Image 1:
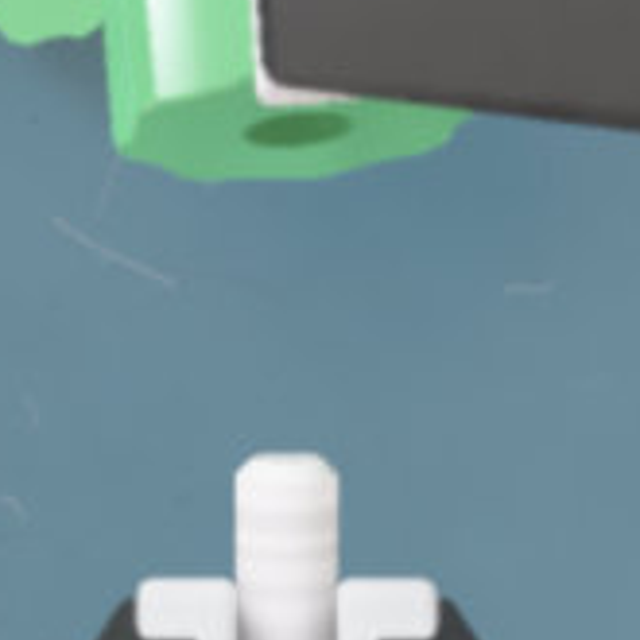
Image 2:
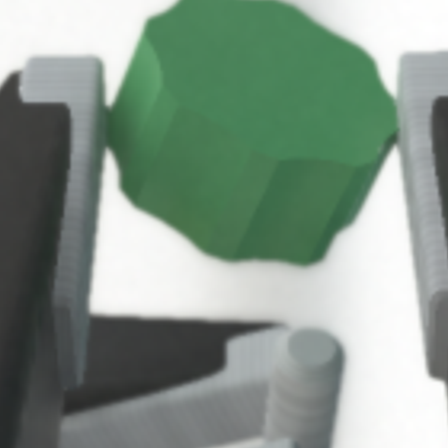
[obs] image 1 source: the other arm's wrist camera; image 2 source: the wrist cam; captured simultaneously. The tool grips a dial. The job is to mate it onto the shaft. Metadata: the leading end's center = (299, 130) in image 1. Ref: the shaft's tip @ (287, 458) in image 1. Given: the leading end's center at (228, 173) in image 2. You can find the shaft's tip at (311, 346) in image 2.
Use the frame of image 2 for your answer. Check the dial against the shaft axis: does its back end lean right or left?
right

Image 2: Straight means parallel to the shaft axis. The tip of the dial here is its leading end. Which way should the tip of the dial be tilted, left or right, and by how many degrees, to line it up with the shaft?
Right, 16 degrees

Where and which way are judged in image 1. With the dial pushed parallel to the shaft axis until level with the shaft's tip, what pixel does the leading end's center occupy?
(298, 479)

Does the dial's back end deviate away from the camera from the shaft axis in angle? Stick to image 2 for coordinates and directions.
yes

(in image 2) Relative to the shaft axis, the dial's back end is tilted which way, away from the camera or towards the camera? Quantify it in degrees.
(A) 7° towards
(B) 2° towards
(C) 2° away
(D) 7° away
D

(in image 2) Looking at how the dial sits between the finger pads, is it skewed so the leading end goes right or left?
left

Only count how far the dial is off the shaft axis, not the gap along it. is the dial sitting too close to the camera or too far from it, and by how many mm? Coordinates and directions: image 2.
too close to the camera, 1.9 mm

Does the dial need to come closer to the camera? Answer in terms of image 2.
No.

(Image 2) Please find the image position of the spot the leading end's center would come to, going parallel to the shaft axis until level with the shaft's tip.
(212, 348)

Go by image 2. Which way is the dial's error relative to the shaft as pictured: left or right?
Left

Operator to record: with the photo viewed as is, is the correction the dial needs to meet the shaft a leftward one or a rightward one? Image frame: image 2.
Rightward

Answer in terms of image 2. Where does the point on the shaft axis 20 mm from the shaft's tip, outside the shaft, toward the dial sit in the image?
(329, 216)

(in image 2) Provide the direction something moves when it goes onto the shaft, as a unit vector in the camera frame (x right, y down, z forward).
[-0.09, 0.83, 0.55]

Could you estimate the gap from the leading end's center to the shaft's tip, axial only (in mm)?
26.2

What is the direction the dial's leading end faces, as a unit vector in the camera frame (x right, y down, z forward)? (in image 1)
[0.10, 0.98, -0.16]

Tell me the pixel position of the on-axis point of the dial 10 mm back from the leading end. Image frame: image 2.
(264, 97)

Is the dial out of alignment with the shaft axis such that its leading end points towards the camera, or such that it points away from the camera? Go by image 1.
towards

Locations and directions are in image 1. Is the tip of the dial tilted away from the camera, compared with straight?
No

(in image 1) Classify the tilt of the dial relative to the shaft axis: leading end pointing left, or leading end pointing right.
right

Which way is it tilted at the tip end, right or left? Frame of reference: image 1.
right
